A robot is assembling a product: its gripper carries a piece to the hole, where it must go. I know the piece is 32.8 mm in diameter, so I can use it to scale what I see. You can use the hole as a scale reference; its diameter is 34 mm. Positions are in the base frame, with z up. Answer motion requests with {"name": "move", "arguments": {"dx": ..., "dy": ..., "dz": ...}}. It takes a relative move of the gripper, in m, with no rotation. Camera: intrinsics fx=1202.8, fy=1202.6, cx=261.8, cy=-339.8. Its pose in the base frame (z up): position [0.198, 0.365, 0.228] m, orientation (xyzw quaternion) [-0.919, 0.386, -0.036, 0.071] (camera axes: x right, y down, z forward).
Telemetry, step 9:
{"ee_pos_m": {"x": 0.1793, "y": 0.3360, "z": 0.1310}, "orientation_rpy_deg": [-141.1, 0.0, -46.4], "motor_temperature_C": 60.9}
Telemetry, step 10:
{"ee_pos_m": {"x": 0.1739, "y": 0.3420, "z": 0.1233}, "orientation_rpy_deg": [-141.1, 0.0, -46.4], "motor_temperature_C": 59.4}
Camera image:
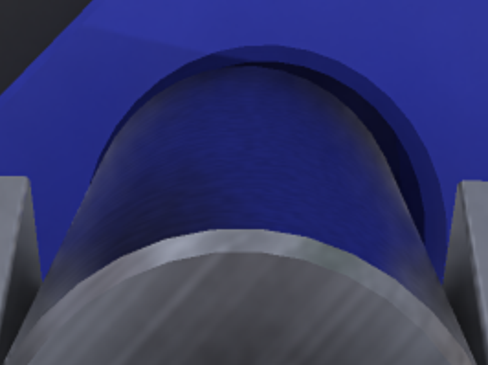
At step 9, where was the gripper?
{"x": 0.1793, "y": 0.3360, "z": 0.1310}

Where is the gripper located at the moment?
{"x": 0.1739, "y": 0.3420, "z": 0.1233}

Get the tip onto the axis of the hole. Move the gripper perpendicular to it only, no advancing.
{"name": "move", "arguments": {"dx": 0.0012, "dy": -0.0019, "dz": 0.0000}}
